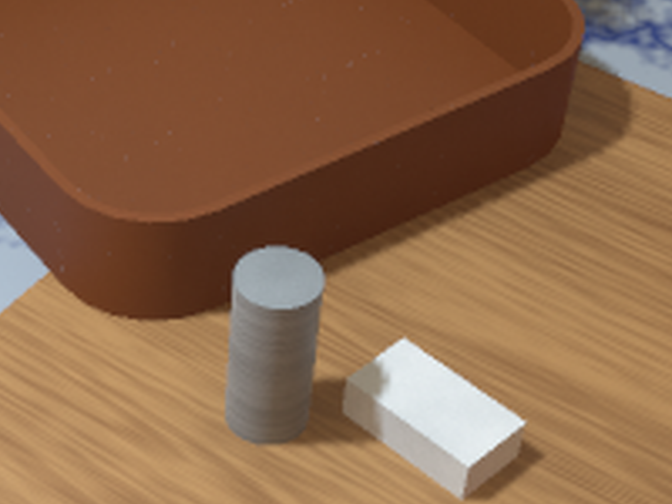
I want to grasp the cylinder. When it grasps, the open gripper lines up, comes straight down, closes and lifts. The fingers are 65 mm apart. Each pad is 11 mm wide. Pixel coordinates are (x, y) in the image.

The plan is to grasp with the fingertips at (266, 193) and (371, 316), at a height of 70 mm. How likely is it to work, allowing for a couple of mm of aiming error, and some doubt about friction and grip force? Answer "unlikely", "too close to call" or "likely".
unlikely
